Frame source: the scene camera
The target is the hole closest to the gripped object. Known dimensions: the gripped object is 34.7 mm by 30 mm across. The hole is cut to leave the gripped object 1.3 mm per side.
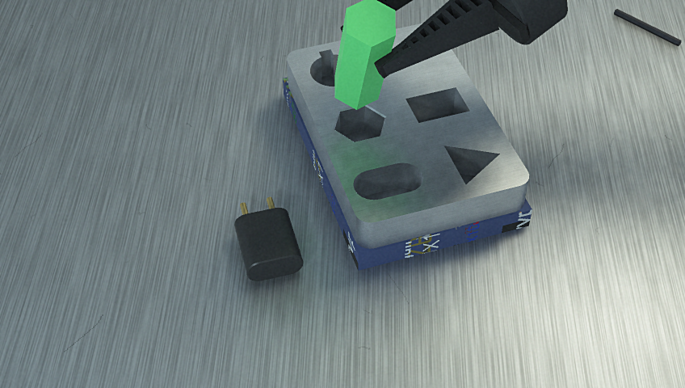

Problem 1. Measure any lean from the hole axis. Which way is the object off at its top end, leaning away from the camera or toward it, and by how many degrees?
Toward the camera, 22°
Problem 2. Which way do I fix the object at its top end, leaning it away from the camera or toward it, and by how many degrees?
Away from the camera, 22°
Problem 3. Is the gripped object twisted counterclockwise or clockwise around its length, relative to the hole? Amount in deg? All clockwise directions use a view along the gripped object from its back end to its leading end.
13 deg counterclockwise
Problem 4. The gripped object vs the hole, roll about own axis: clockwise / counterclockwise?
Counterclockwise
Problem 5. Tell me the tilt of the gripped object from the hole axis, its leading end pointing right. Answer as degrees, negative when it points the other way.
-6
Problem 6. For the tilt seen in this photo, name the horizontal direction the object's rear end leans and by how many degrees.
Right, 6°
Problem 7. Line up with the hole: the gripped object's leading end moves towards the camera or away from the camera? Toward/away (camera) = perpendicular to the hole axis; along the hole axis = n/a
Towards
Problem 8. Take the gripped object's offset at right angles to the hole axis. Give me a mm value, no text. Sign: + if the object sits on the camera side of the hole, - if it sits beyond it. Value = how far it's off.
-7.8
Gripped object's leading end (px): [356, 87]
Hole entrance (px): [359, 122]
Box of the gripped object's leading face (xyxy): [334, 66, 378, 108]
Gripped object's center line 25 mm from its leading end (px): [360, 70]
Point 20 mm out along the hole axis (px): [360, 101]
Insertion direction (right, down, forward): [0.00, 0.67, 0.74]
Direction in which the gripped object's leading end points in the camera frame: [-0.09, 0.34, 0.94]
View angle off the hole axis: 46 deg
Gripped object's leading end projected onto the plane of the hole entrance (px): [356, 115]
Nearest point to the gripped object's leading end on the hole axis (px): [360, 94]
